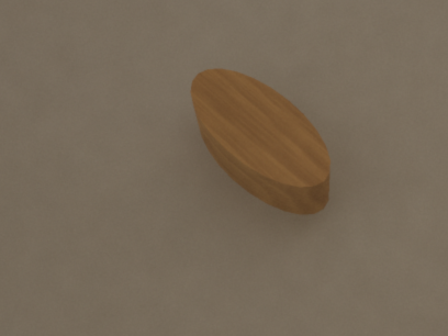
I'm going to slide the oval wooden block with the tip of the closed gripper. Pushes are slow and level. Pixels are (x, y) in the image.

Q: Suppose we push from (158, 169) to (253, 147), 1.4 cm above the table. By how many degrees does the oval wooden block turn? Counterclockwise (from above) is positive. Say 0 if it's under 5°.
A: 0
